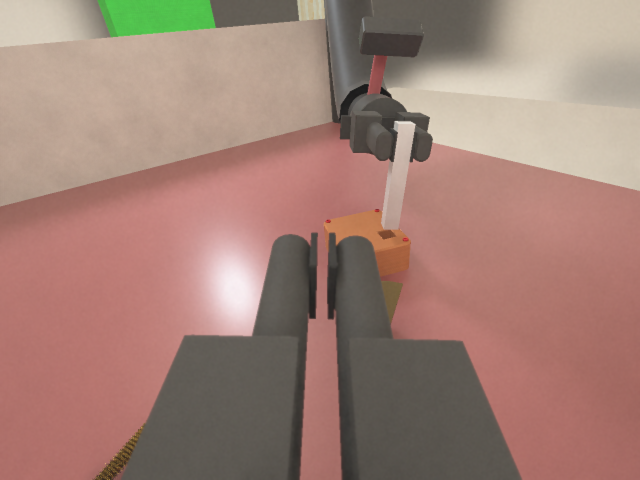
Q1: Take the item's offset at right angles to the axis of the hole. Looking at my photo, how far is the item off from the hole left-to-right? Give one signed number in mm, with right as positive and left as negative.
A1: +2.0 mm
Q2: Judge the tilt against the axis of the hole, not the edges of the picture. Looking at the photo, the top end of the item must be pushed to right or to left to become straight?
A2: left
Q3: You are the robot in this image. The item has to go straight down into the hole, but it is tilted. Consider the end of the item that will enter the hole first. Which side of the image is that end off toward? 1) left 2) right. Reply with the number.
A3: 1
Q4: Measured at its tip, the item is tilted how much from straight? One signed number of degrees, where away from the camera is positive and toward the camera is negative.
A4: -5.3°
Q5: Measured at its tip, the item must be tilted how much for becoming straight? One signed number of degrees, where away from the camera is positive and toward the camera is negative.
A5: +5.3°
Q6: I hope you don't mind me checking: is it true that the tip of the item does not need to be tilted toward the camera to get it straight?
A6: Yes
